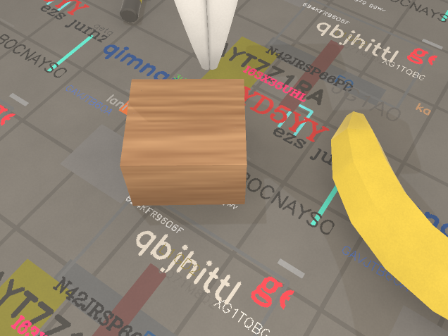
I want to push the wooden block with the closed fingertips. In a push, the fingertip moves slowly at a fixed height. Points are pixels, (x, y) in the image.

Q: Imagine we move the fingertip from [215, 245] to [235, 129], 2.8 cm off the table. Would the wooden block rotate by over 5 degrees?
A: Yes.
